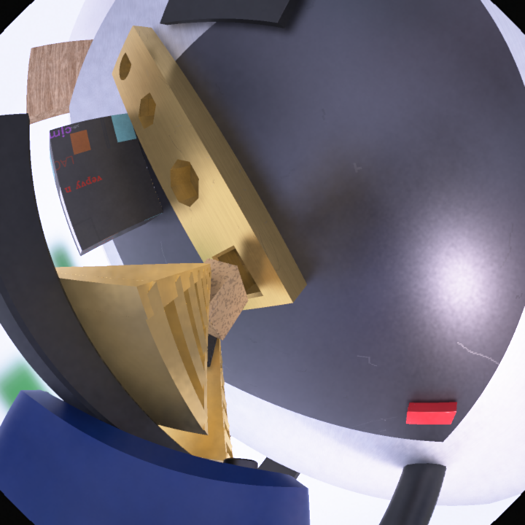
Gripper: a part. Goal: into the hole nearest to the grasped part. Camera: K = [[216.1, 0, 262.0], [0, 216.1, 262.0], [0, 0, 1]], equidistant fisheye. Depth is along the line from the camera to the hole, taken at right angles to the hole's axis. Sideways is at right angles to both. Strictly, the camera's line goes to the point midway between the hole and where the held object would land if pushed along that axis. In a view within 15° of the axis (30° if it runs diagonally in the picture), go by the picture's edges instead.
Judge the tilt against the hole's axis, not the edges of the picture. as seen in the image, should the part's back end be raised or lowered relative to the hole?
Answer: it should be raised.
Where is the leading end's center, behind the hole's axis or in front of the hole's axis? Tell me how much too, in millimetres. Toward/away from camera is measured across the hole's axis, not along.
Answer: In front, 4.7 mm
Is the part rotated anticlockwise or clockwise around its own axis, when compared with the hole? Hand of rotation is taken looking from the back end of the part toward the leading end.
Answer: Clockwise
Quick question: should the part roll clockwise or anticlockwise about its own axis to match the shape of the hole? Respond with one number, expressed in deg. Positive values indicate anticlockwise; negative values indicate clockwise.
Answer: +34
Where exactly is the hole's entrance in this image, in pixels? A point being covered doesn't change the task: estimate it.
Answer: (236, 275)
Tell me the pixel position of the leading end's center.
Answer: (229, 280)
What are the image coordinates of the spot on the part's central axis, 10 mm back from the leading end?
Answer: (215, 298)
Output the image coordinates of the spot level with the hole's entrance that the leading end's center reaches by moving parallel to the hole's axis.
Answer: (240, 271)
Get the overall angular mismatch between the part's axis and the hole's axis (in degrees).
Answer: 14 deg
